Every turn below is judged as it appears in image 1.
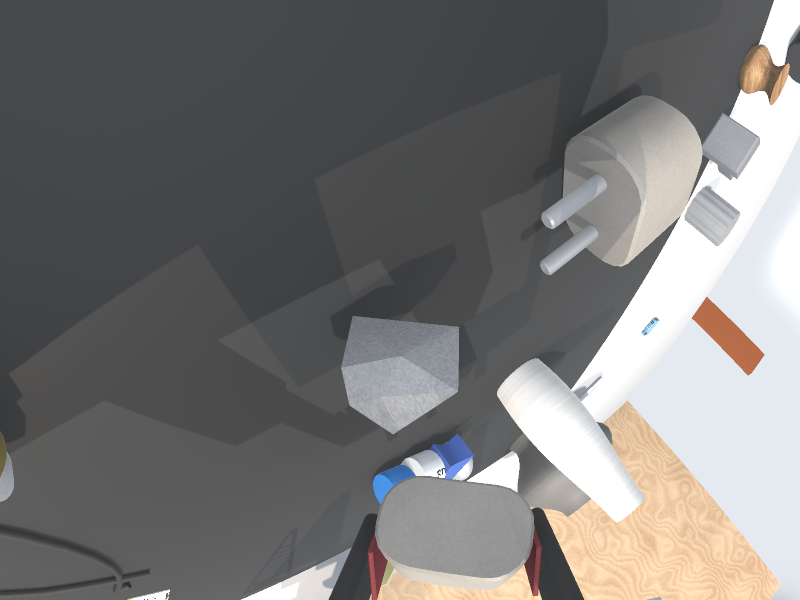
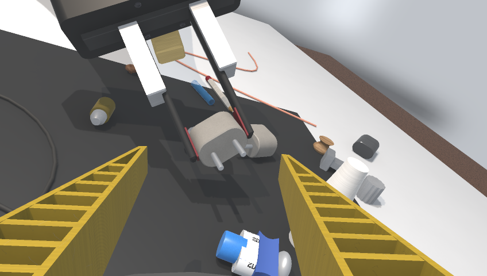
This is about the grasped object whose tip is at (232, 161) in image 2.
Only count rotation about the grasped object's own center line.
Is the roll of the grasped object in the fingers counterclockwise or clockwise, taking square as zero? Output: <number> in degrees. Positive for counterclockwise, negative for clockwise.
-10.6
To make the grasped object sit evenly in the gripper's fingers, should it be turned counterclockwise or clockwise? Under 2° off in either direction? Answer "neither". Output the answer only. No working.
counterclockwise
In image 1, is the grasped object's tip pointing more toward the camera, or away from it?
away
